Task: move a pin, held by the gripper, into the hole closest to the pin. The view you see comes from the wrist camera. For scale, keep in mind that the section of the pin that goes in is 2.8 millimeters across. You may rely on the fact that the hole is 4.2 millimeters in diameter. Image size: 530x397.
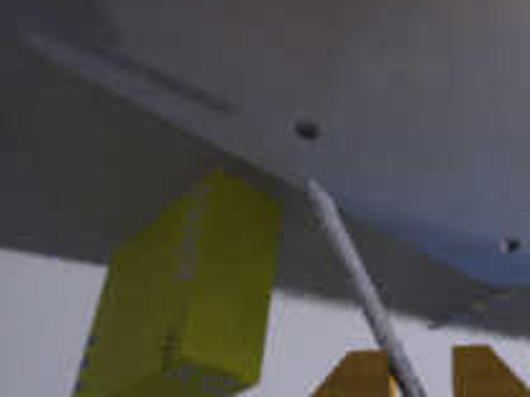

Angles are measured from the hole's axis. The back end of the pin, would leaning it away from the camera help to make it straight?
Yes
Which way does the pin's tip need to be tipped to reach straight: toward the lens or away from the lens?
Toward the lens, by 6°.
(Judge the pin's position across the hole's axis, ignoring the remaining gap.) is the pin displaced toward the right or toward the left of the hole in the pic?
toward the right
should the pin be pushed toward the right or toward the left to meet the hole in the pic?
toward the left
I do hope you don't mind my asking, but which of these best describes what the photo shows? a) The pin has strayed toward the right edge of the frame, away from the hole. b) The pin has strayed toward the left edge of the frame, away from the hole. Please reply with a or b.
a
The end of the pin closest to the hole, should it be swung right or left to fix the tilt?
It should be swung right.
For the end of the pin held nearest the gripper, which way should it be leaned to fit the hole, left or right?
left
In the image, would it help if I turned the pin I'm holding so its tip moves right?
Yes
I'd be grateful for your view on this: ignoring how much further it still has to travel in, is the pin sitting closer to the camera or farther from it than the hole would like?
farther
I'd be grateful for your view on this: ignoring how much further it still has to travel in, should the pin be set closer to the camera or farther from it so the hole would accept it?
closer
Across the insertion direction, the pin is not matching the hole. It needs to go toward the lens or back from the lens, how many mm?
Toward the lens, 1.4 mm.
